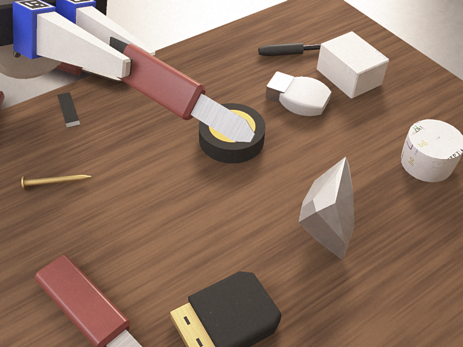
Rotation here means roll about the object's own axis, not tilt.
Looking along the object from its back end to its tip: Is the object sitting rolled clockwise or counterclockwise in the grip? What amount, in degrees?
counterclockwise, 25 deg

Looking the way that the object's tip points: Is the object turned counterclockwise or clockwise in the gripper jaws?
counterclockwise

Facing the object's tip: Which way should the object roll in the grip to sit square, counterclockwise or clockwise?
counterclockwise
